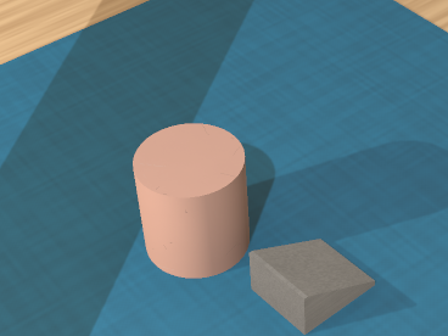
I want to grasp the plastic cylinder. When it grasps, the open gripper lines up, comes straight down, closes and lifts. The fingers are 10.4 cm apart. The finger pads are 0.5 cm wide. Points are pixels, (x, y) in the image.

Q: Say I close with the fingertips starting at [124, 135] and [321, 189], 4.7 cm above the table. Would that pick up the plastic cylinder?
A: Yes
